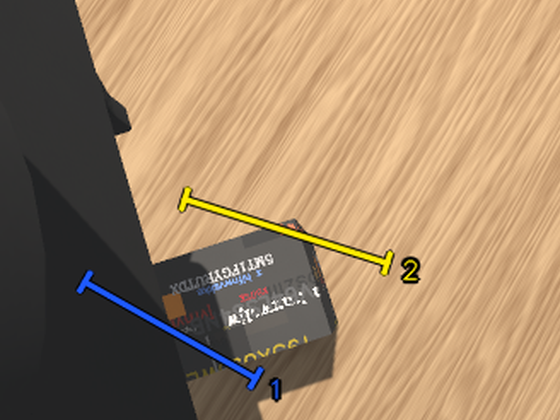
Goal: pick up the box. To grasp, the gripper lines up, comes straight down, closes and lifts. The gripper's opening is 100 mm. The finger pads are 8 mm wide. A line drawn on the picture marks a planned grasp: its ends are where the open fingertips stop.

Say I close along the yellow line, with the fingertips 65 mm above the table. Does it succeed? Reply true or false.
false
